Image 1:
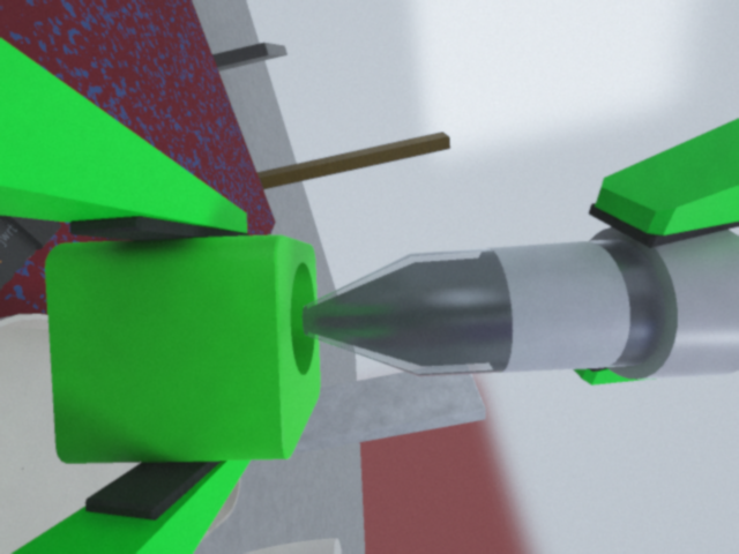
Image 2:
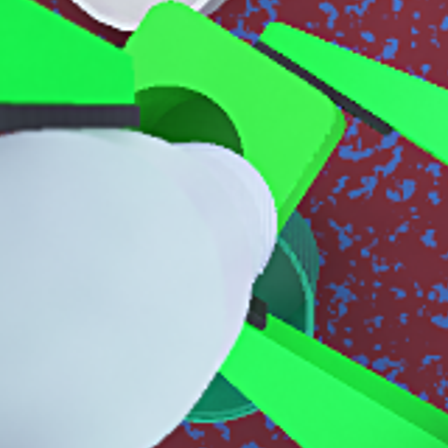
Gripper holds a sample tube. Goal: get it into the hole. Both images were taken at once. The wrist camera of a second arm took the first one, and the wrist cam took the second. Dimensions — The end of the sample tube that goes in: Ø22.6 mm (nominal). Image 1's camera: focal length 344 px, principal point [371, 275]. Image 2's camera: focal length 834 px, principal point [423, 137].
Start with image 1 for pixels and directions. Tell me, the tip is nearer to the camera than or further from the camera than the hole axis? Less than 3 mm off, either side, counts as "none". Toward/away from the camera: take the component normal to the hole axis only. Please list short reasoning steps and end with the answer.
Image 1: tip at [305, 320], hole at [305, 317]
Image 2: tip at [222, 208], hole at [166, 161]
Let g be the gap along the axis, d the offset away from image 1's camera, and s the offset downward in image 1
s ≈ 0.6 mm
In image 1 it looks 0.2 mm out along the axis: 0.98 g + 0.22 d = 0.2
In image 2 it looks 8.0 mm across the axis (down is positive): -0.69 d - 0.72 s = 8.0
Solving: g = 2.9 mm, d = -12.2 mm
So: Nearer
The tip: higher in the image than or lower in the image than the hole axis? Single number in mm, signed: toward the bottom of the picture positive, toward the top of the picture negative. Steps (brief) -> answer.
Tip at [305, 320], hole at [305, 317]
Gap along the axis ≈ 2.9 mm
Pushed straight in, it lands at [290, 320]
Its miss has a component of 2.7 px toward the bottom of the picture
Scale that way ≈ 4.85 px/mm
Offset = 2.7 / 4.85 = 0.6 mm
So: 0.6
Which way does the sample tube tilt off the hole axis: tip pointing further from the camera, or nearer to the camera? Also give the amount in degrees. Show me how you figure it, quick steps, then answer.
Tip at [305, 320]
50 mm back along its center line: [576, 304]
If it were straight, that would be at [573, 311]
The difference has a component of 4.2 px nearer to the camera
At about 3.04 px/mm, that's 4.2 / 3.04 = 1.4 mm
Its rear end leans asin(1.4 / 50) = 2° that way, so its tip points further from the camera
So: Further, 2°
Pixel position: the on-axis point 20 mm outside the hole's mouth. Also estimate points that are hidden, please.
[393, 314]
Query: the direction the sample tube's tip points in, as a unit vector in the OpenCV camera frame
[-1.00, 0.07, 0.05]
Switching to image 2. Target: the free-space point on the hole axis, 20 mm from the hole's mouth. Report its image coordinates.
[129, 162]
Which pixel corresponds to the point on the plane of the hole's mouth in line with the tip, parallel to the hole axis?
[225, 207]
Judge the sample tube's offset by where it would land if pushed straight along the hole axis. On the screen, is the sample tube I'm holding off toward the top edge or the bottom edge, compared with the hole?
bottom
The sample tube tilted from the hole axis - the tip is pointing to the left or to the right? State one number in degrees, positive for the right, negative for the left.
0
